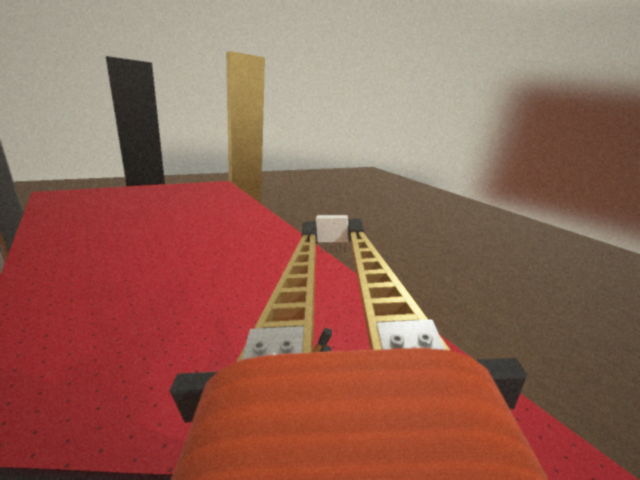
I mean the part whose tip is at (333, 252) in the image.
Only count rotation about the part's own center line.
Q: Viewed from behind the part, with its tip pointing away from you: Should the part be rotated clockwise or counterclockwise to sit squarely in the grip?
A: counterclockwise

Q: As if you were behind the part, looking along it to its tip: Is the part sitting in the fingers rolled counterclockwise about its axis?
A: no

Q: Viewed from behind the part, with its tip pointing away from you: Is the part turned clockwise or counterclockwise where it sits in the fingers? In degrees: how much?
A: clockwise, 9°
